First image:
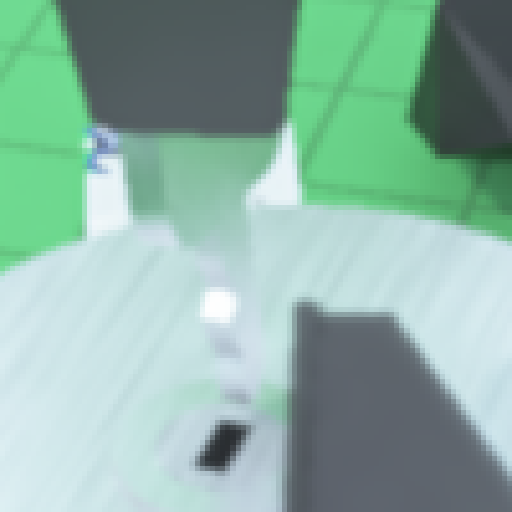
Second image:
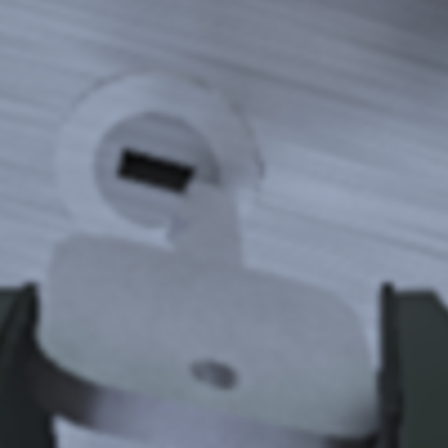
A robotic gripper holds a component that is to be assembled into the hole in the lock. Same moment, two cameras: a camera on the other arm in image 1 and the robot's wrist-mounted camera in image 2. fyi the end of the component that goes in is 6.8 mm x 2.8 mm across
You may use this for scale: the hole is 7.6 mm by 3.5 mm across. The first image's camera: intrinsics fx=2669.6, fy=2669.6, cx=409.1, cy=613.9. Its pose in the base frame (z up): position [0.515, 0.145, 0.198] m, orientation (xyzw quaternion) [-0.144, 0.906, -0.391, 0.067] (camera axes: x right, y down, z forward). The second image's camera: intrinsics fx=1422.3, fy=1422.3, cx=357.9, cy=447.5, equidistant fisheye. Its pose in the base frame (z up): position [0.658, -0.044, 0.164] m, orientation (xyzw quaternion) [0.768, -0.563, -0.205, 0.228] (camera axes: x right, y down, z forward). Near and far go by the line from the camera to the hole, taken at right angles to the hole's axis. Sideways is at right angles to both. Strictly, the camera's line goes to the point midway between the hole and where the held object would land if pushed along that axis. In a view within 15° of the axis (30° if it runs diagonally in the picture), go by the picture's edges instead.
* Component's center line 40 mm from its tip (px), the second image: (208, 391)
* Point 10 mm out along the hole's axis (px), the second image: (136, 216)
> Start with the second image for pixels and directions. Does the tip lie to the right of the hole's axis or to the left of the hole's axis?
Right
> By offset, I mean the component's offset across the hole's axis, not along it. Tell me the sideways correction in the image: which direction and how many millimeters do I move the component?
Left, 5 mm
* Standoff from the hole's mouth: 2 mm
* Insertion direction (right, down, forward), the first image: [0.01, 0.73, 0.68]
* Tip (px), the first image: (241, 397)
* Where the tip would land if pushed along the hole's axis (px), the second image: (201, 185)
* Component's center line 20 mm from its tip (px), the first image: (216, 203)
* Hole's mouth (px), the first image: (222, 446)
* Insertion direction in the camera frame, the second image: [0.06, -0.58, 0.81]
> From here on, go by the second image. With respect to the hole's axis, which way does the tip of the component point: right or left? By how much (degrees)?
Left, 8°
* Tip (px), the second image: (198, 195)
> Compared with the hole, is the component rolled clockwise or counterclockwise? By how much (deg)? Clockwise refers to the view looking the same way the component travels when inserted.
Clockwise, 2°
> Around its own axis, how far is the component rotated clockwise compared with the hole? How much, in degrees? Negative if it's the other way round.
+2
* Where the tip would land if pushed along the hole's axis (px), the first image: (242, 415)
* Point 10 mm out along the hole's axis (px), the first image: (216, 362)
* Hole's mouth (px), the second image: (155, 171)
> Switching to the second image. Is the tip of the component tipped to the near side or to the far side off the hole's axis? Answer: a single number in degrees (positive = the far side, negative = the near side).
+8
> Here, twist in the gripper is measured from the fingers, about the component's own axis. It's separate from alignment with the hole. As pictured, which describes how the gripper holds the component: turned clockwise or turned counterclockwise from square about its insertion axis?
It's held turned clockwise from square.
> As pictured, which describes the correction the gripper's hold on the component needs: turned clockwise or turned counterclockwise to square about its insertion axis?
It needs to be turned counterclockwise.
